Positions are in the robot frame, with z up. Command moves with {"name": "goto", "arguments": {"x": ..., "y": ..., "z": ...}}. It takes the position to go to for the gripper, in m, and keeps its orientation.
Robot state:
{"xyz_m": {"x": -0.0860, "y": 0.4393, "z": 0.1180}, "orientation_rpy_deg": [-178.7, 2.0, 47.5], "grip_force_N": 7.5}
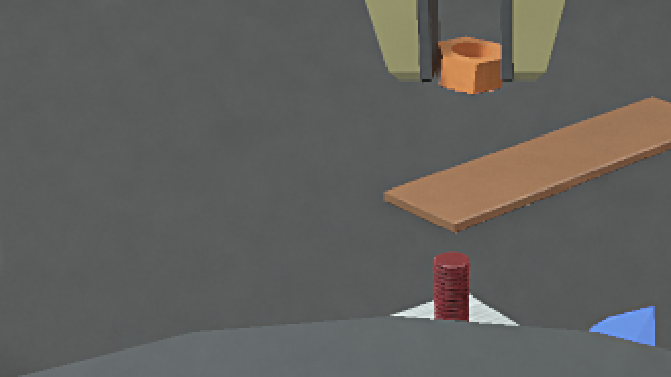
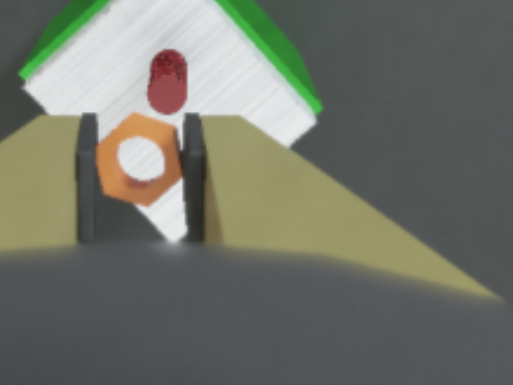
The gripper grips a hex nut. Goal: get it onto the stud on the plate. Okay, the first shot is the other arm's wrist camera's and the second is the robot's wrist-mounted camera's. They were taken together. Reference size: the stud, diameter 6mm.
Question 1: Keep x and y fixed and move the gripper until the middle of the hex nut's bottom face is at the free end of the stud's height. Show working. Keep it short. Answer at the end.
Now at {"x": -0.0860, "y": 0.4393, "z": 0.1180}
Move by {"x": 0.0000, "y": 0.0000, "z": -0.0306}
x: -0.0860 + 0.0000 = -0.0860
y: 0.4393 + 0.0000 = 0.4393
z: 0.1180 - 0.0306 = 0.0874
=> {"name": "goto", "arguments": {"x": -0.0860, "y": 0.4393, "z": 0.0874}}
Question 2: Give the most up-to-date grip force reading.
7.5 N
